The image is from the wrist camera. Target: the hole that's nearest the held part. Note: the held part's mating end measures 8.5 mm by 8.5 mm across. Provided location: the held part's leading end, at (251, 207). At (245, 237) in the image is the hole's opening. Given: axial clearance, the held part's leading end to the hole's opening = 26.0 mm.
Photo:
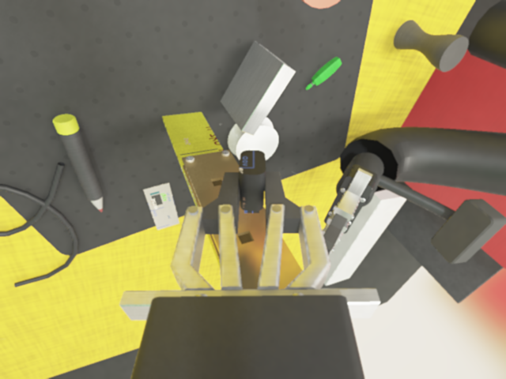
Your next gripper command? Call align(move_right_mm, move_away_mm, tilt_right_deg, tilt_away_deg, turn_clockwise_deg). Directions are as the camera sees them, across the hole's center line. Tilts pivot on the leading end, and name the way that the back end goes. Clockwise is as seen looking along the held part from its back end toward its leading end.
align(-1.6, -1.8, 5, 1, -24)

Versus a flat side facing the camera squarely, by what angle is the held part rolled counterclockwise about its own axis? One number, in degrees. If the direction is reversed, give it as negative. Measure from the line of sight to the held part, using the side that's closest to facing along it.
0

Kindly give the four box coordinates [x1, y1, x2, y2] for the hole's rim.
[236, 230, 254, 244]

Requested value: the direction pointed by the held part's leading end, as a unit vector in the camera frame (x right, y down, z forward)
[-0.03, 0.74, 0.67]

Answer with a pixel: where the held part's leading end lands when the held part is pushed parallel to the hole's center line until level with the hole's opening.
(248, 235)
